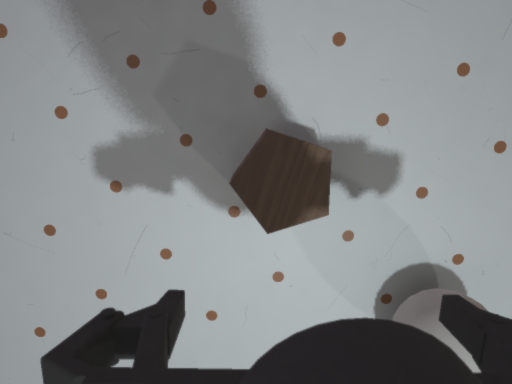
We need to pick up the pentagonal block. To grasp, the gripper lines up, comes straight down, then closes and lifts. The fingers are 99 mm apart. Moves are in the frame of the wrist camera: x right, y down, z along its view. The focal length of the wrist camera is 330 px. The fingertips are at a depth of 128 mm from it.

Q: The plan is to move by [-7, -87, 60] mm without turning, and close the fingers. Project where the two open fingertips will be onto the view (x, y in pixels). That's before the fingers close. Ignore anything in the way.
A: [196, 114] and [369, 118]

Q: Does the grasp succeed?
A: No.
